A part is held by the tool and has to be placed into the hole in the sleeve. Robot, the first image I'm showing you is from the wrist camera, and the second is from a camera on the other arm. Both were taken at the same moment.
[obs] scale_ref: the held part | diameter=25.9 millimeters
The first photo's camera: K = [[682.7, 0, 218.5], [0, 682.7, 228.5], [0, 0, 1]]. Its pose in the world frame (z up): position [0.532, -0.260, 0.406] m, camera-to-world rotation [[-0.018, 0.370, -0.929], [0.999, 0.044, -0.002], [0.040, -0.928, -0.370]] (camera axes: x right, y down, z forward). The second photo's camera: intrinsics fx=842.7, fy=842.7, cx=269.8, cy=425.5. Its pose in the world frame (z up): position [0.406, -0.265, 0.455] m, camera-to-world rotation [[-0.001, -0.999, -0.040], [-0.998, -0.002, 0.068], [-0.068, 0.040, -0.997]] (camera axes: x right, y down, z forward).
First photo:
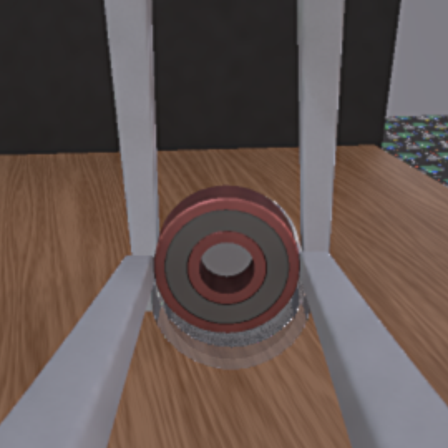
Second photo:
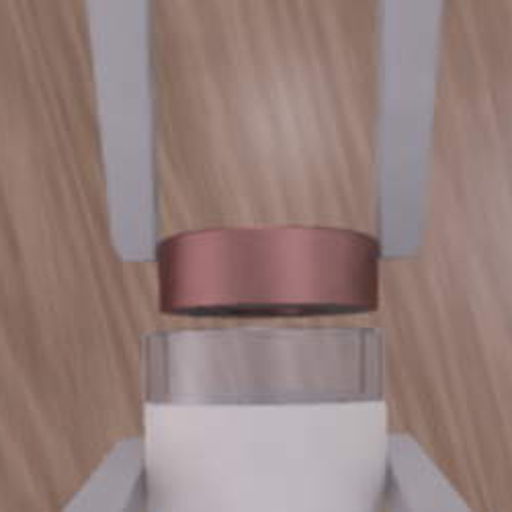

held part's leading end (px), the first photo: [226, 251]
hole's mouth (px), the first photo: [231, 300]
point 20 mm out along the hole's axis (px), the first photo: [232, 352]
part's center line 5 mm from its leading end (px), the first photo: [226, 262]
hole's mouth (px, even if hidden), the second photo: [264, 332]
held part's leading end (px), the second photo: [268, 311]
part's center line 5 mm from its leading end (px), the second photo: [268, 268]
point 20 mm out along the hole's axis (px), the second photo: [262, 177]
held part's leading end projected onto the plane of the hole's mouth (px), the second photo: [269, 328]
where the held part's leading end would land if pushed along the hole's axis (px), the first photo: [226, 247]

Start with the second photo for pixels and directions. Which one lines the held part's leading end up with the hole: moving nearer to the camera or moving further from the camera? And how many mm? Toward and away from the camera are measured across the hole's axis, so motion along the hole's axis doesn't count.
11.0 mm further

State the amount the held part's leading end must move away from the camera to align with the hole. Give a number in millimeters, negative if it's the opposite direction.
+11.0

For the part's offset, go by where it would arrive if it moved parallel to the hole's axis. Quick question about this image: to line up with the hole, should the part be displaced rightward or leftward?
It should be displaced leftward.

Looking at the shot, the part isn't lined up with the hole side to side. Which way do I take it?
Left
